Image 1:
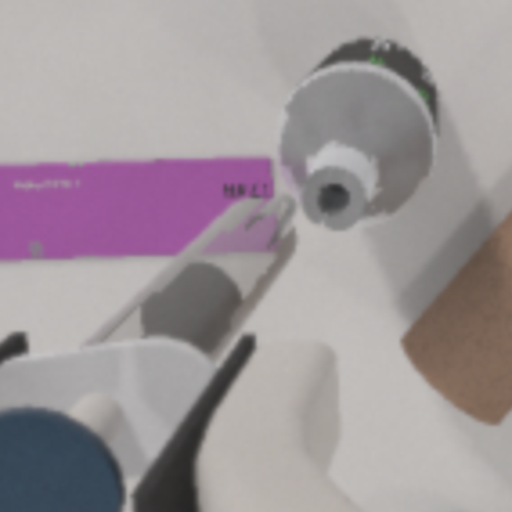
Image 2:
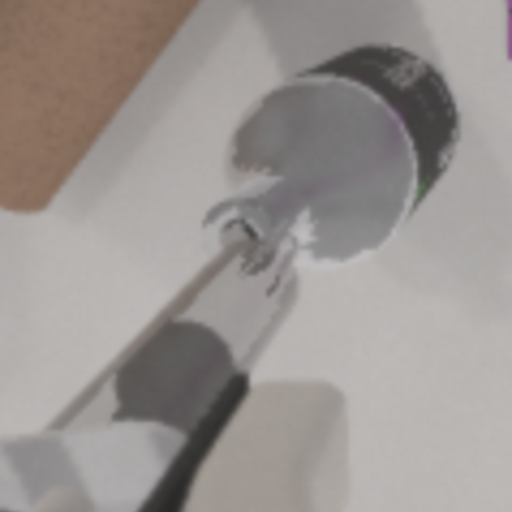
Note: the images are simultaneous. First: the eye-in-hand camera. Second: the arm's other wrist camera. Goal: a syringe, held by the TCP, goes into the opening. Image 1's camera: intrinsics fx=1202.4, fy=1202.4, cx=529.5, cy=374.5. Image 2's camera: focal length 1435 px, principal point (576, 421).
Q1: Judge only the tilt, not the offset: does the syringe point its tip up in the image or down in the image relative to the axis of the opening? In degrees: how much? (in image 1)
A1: down, 0.4 deg
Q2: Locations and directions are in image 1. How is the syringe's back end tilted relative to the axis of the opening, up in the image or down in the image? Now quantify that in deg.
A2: up, 0.4 deg
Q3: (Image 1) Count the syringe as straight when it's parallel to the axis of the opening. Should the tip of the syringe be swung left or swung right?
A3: It should be swung left.
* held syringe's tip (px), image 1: (284, 206)
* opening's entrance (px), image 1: (333, 199)
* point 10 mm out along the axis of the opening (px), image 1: (327, 214)
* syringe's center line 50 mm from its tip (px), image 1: (200, 302)
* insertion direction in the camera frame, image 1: [-0.06, -0.35, 0.94]
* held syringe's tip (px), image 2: (285, 245)
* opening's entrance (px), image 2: (238, 238)
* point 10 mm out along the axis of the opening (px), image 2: (216, 256)
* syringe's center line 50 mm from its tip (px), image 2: (185, 368)
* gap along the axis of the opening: 4 mm
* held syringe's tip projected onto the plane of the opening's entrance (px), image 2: (292, 238)
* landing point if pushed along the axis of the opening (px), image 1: (287, 200)
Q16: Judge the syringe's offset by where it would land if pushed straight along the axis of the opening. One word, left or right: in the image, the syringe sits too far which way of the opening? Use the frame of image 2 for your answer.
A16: right
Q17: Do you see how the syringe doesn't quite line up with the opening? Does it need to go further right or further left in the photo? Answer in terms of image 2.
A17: It needs to go further left.
